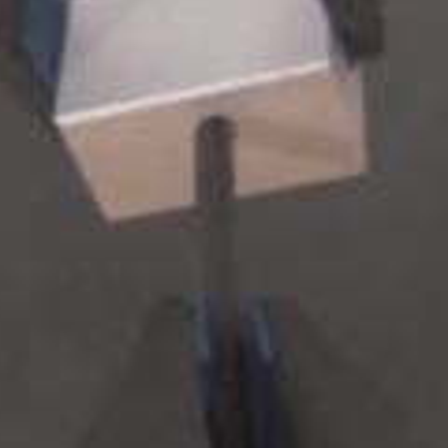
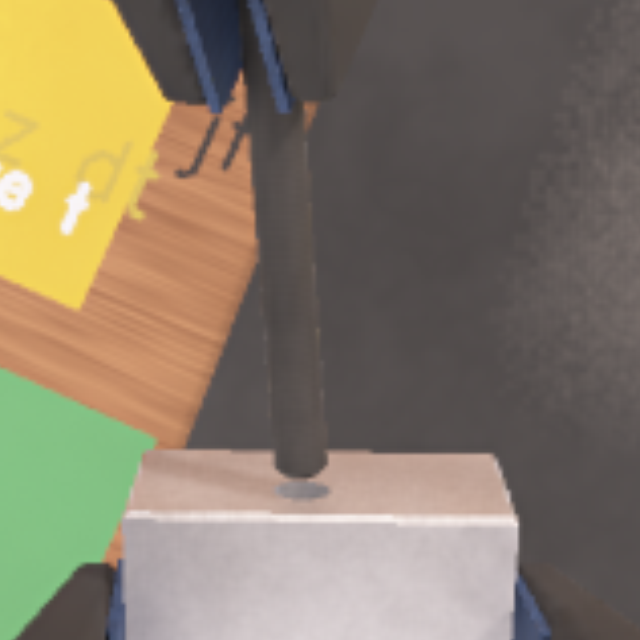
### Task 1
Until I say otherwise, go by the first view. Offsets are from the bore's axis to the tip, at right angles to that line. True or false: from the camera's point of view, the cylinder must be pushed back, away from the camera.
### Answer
True
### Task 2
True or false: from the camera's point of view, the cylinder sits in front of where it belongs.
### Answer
True
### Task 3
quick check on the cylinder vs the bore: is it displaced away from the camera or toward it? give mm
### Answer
toward the camera, 1.5 mm
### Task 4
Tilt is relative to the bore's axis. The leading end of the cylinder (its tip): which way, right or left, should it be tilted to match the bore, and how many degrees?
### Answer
Right, 3°
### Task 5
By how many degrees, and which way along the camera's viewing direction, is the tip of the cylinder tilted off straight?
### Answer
5° away from the camera
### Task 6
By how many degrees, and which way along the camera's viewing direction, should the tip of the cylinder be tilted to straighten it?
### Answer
5° toward the camera
